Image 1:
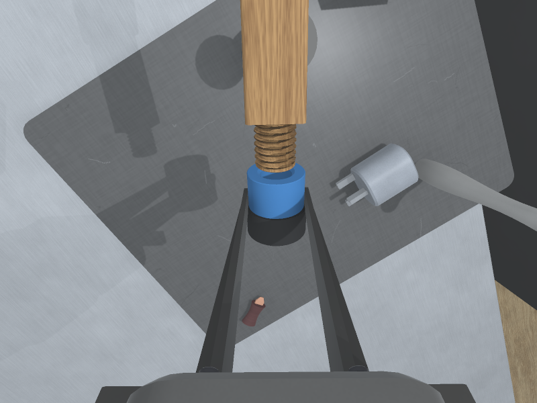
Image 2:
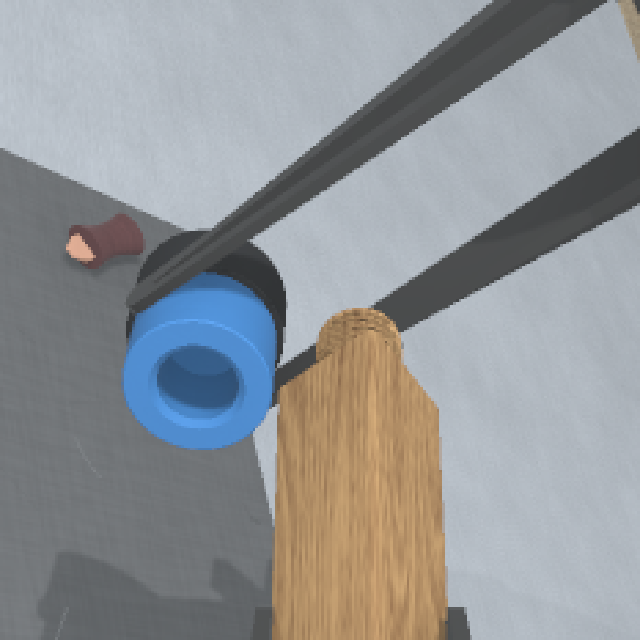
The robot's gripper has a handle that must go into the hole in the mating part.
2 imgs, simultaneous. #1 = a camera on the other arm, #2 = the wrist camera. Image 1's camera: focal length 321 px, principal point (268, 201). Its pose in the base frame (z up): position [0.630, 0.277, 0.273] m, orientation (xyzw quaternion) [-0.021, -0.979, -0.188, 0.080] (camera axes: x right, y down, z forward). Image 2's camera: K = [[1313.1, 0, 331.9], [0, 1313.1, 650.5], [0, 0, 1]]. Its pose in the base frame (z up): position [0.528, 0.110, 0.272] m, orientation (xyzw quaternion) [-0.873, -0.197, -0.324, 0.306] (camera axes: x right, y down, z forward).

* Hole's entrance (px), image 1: (275, 171)
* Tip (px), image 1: (275, 164)
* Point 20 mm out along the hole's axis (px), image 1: (275, 134)
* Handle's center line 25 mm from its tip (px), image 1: (274, 98)
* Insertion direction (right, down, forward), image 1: [0.02, 0.86, 0.51]
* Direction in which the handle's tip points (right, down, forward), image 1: [0.02, 0.86, 0.51]
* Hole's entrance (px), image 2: (197, 388)
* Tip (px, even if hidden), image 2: (359, 344)
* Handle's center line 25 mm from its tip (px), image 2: (359, 421)
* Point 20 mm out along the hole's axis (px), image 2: (188, 443)
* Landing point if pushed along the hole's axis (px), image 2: (358, 286)
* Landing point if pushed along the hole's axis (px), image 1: (275, 212)
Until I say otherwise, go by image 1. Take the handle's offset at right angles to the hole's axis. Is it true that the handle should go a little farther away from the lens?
Yes
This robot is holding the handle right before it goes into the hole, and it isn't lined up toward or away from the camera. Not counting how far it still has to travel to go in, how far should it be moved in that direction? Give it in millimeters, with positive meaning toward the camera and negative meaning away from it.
-40.1 mm
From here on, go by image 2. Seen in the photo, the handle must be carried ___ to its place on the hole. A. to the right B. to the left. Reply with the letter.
B
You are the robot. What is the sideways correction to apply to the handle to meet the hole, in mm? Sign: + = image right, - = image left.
-30.4 mm
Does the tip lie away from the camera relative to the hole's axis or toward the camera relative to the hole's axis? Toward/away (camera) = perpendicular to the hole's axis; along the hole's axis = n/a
Toward
